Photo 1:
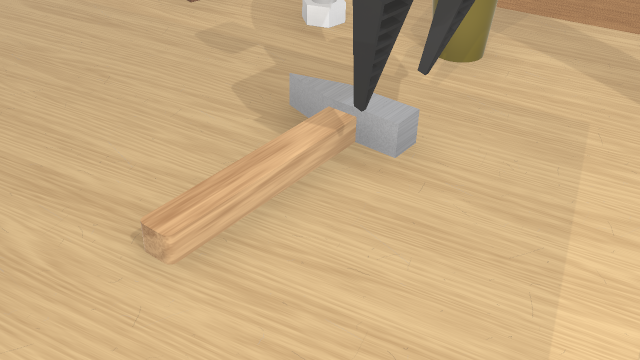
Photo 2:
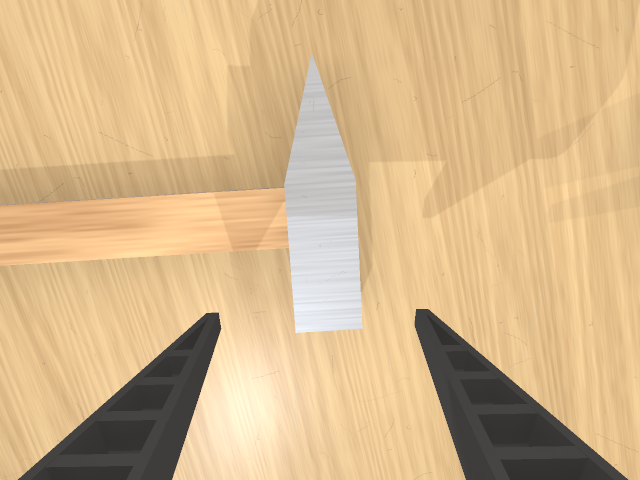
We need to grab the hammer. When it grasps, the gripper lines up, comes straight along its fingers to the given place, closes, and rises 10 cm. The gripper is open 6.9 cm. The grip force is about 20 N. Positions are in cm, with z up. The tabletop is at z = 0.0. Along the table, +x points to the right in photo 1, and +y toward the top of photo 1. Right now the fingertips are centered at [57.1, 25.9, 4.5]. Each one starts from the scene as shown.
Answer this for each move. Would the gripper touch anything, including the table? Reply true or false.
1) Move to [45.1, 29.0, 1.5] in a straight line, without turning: true
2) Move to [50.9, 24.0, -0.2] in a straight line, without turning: true
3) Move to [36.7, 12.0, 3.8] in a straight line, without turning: false
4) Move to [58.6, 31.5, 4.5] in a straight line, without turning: false
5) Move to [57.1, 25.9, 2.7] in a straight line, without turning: false
